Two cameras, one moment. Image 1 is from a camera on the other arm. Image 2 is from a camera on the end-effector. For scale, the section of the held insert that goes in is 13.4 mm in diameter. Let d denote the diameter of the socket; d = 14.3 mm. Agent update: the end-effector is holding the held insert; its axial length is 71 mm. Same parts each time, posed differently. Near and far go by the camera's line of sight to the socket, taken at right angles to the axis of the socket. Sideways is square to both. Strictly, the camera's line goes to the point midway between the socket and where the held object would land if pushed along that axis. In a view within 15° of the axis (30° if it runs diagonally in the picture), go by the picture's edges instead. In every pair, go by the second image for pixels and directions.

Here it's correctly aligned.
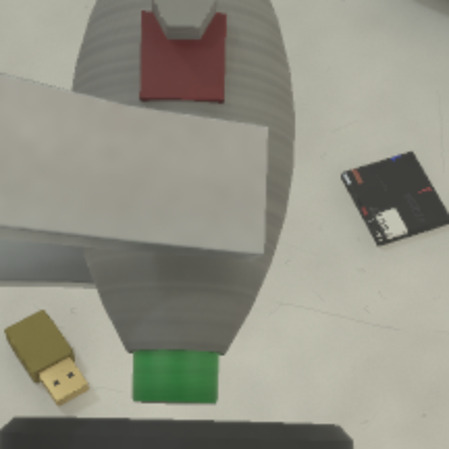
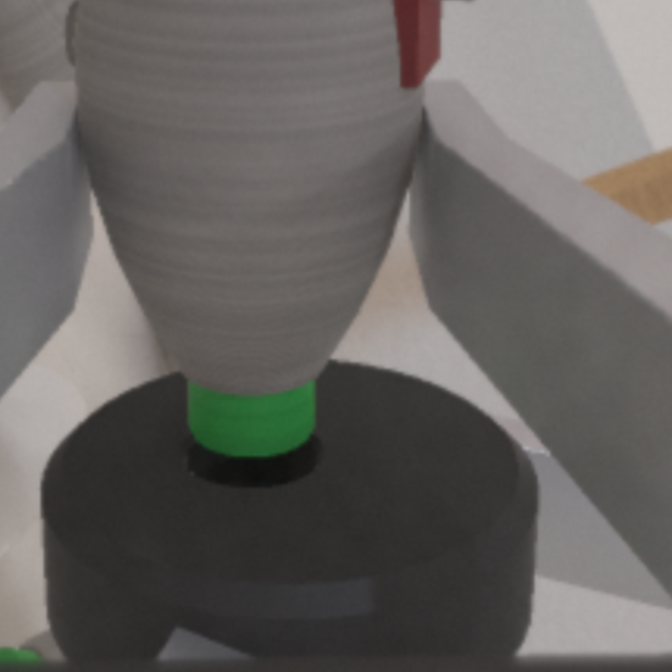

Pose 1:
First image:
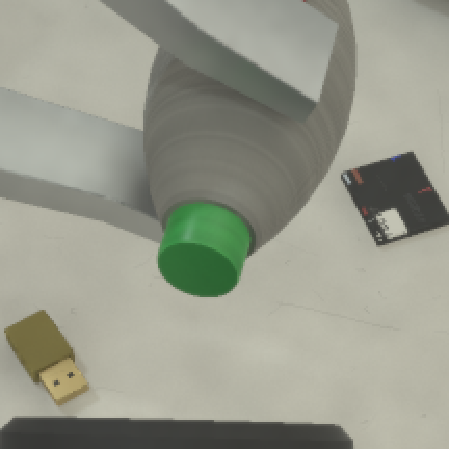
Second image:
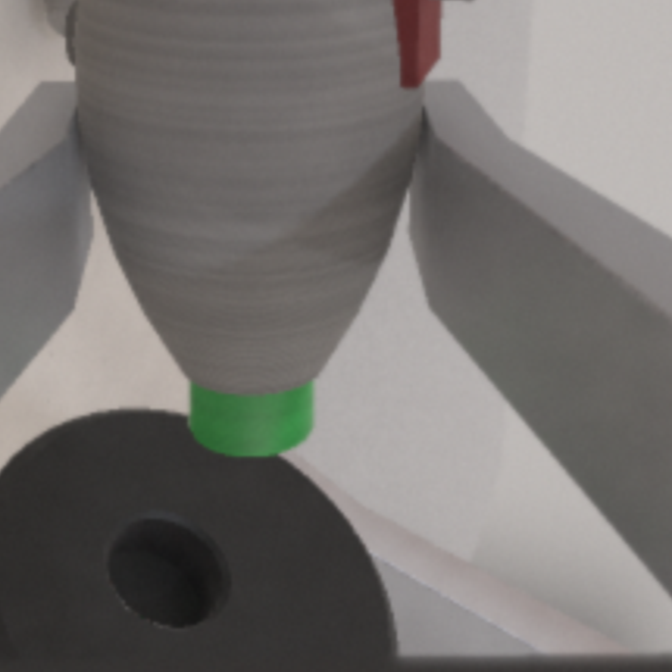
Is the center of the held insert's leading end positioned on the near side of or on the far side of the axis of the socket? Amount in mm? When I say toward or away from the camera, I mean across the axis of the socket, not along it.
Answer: far side, 2.9 mm
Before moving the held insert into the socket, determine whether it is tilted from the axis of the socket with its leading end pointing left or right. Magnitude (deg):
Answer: right, 30°
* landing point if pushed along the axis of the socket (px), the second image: (172, 546)
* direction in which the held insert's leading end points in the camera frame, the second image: [0.00, 0.95, 0.32]

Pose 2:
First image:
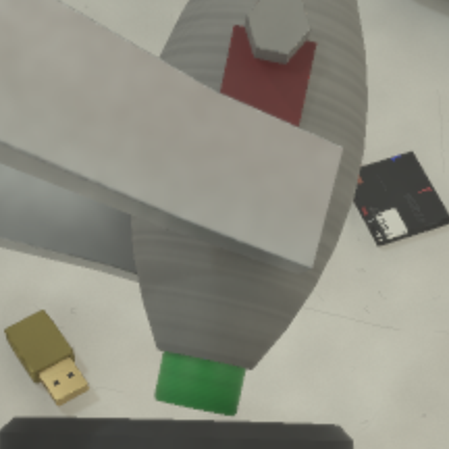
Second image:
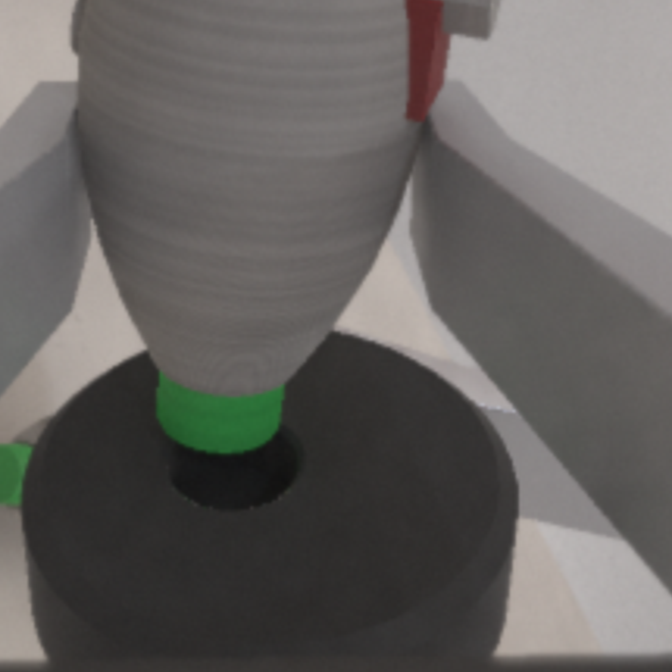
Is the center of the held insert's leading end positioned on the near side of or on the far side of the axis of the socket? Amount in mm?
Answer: far side, 3.8 mm
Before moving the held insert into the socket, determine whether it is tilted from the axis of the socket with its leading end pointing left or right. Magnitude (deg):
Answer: left, 6°
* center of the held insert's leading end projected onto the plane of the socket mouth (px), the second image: (217, 435)
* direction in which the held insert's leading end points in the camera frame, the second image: [-0.11, 0.92, 0.39]
